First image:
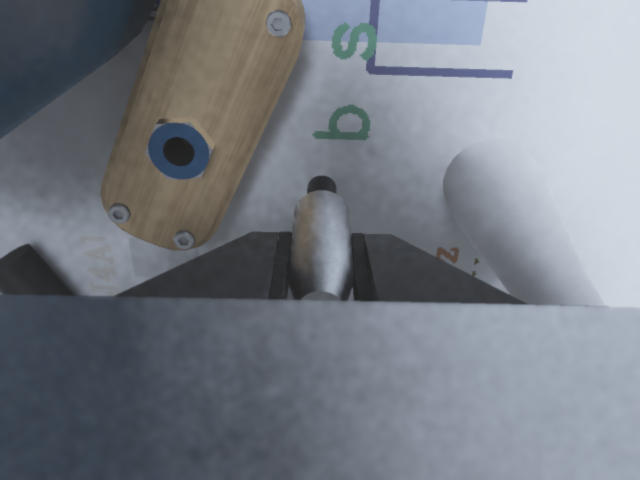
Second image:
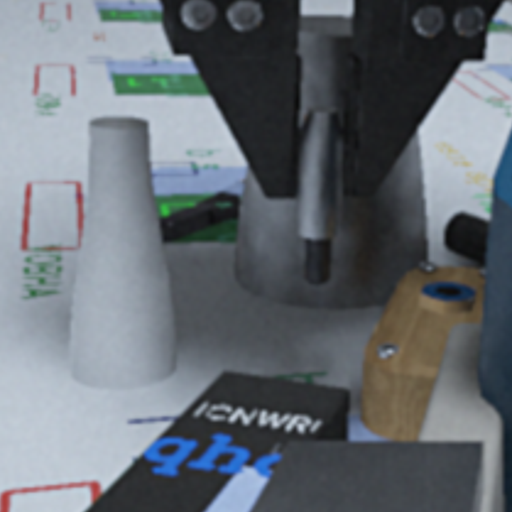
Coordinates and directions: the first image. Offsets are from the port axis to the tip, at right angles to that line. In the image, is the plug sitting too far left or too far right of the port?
Right
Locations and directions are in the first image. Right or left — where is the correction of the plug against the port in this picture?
Left
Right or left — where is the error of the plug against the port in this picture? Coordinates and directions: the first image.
Right
